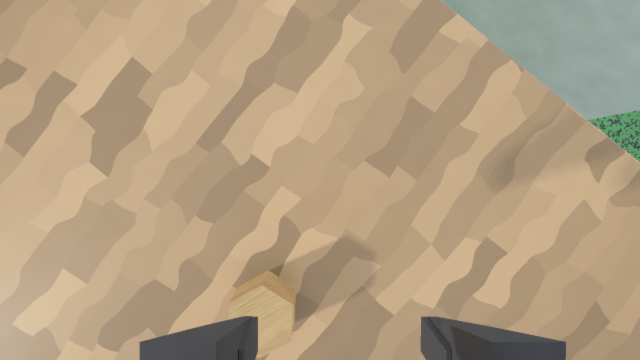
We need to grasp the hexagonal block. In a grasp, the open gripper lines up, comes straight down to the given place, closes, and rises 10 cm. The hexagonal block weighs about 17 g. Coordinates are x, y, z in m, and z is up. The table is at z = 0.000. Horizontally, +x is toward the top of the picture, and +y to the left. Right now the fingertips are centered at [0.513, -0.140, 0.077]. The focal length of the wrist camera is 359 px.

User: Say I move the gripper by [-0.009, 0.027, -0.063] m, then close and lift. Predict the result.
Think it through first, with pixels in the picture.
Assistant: Open fingertips: [228, 300] and [340, 300]
Their height above the table: 0.014 m
Way in: clear.
The fingers overlap it by 0.015 m from their tips.
Width at the pads: 0.033 m
Once gripped, the pads press on it head-on.
Weight: about 17 g
Center of mass: [264, 311], 0.007 m horizontally from the middle of where it's gripped
The pads can hold that.
Answer: It's held firmly, and lifts cleanly.
